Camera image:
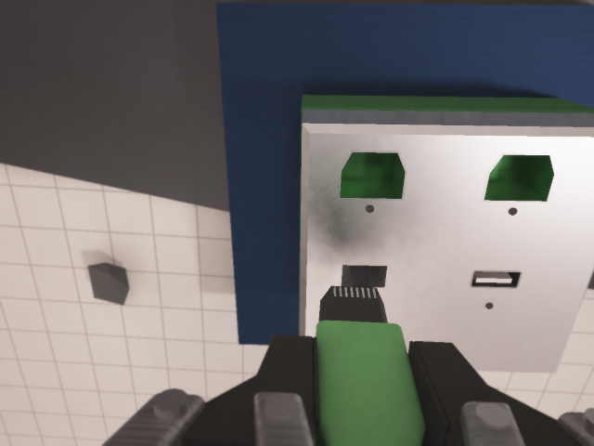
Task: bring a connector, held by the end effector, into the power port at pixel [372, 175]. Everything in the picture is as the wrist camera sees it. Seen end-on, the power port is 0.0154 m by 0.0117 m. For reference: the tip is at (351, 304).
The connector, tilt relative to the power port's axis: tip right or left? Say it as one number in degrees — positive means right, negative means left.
2

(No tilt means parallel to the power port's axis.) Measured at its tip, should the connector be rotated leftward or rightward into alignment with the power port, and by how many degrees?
Leftward, 2°

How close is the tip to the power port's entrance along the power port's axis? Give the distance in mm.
15.7 mm

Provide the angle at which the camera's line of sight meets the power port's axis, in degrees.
21 degrees

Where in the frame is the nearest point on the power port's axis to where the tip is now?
(382, 201)

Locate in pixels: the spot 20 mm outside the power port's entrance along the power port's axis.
(385, 209)

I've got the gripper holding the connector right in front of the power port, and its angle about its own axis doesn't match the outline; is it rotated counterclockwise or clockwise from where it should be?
It's rotated 2° clockwise from where it should be.

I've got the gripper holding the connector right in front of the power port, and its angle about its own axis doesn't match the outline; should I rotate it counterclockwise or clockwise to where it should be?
Rotate it 2° counterclockwise.

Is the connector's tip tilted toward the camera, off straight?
Yes.

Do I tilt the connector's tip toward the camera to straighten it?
No.

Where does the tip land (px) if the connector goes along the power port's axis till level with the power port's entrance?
(346, 269)

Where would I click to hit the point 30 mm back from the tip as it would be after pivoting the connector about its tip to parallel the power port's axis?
(366, 409)

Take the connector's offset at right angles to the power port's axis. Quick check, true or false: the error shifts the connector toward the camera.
False

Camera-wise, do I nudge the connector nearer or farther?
nearer
